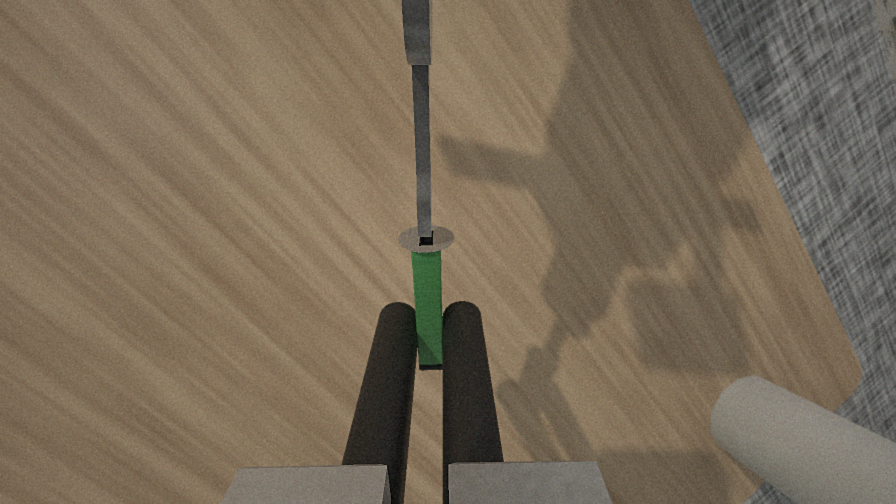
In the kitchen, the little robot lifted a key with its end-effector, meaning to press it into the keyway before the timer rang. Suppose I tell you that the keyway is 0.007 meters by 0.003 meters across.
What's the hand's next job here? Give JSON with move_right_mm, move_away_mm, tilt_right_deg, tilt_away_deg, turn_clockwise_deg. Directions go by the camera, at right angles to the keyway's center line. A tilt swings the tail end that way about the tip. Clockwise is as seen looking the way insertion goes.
{"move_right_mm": 0.2, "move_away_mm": 3.1, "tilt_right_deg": -1, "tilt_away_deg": 0, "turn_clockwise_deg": 0}
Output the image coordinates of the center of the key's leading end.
(425, 234)
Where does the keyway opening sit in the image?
(426, 238)
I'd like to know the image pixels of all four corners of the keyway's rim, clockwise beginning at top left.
(420, 230), (433, 230), (432, 245), (418, 245)
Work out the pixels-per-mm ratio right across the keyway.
4.4
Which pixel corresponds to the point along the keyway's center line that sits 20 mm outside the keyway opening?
(422, 150)
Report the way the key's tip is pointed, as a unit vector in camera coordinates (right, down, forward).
[-0.01, 0.86, 0.51]
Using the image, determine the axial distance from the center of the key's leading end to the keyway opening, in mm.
2.5 mm
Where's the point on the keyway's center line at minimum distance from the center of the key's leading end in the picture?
(425, 228)
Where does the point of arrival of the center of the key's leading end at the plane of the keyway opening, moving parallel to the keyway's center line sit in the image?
(425, 245)
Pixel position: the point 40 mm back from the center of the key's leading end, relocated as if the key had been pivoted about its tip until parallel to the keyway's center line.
(415, 20)
